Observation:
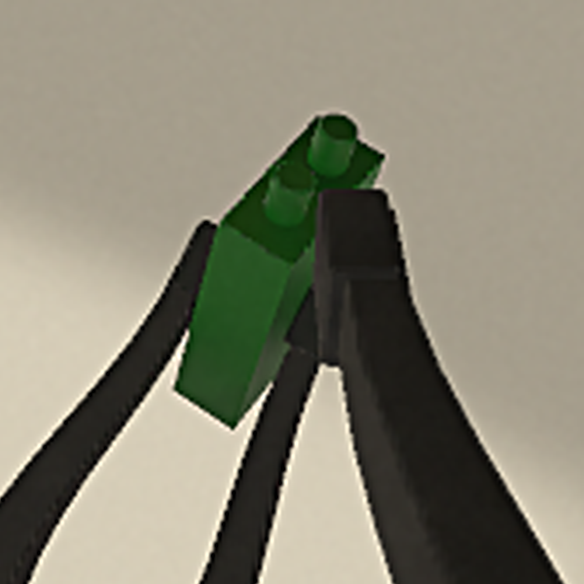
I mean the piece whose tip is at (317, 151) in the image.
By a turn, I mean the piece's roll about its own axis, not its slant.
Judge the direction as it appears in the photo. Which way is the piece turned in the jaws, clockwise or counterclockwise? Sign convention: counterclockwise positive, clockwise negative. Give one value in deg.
-7
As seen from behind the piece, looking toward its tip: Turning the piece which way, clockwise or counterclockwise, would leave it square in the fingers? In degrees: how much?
clockwise, 7 degrees
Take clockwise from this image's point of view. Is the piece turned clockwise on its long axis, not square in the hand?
yes
